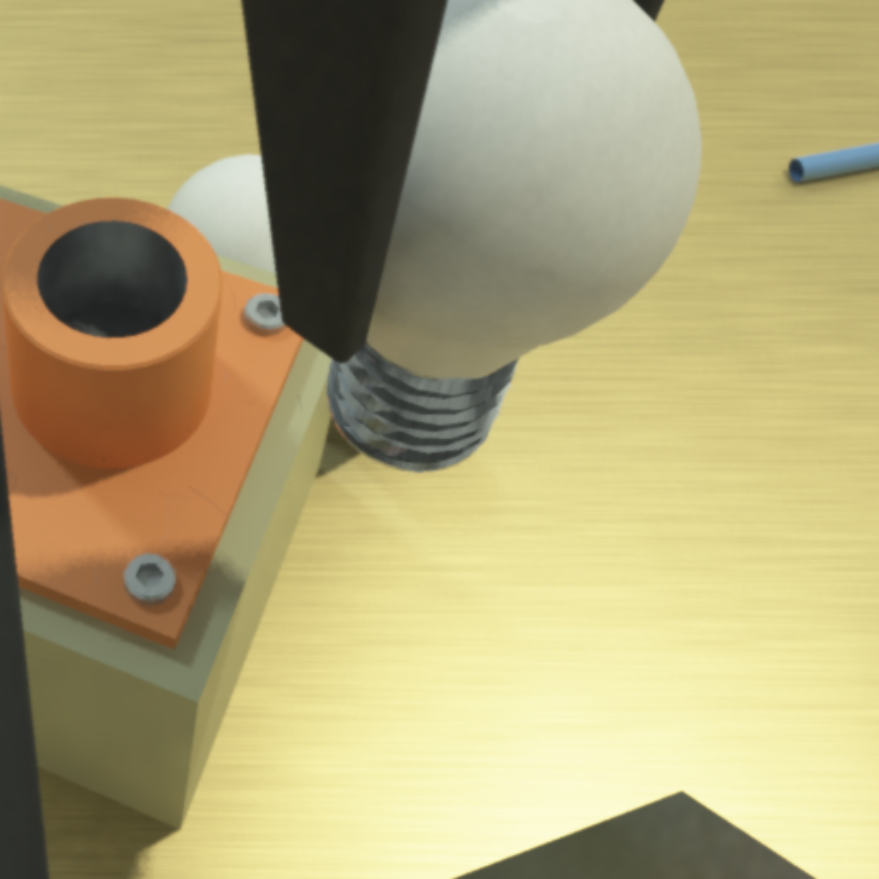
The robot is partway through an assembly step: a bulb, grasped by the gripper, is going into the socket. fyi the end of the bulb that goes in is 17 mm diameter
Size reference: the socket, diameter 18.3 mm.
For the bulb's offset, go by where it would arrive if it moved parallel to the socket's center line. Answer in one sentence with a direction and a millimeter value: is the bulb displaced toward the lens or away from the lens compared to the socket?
It is displaced 21.9 mm toward the lens.
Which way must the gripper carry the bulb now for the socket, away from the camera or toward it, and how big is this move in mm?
Away from the camera, 21.9 mm.
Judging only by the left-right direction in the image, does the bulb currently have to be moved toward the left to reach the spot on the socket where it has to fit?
Yes
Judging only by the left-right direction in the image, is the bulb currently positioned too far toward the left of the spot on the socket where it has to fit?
No
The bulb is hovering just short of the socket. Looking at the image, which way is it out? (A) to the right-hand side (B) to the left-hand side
A
